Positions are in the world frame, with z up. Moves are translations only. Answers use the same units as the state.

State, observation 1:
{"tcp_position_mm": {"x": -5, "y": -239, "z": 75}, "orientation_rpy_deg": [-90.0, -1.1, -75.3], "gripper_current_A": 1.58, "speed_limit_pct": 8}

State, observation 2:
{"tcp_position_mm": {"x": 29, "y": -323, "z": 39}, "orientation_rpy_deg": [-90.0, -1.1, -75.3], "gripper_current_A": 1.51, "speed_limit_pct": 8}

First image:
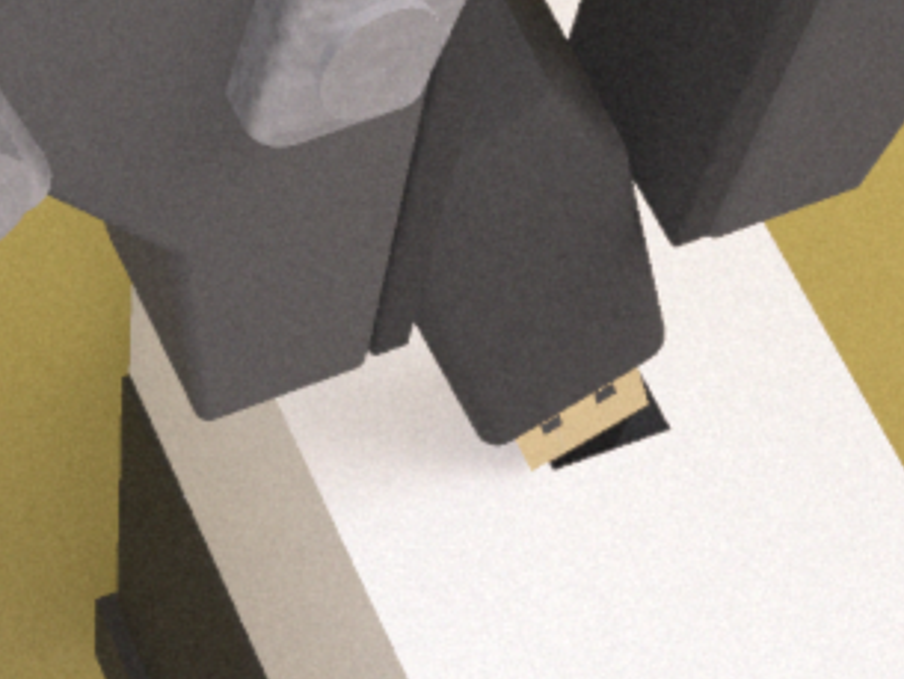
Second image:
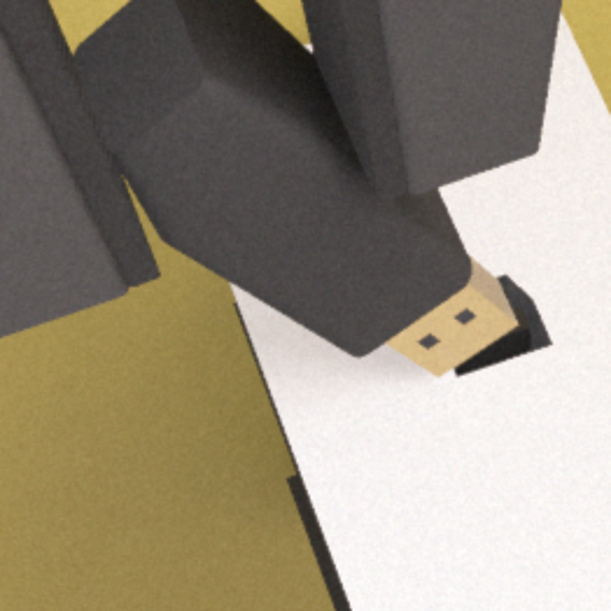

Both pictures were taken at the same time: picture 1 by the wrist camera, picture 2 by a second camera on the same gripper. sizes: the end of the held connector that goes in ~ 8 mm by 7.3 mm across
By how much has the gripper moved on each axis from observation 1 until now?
{"x": 34, "y": -84, "z": -36}

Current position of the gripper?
{"x": 29, "y": -323, "z": 39}
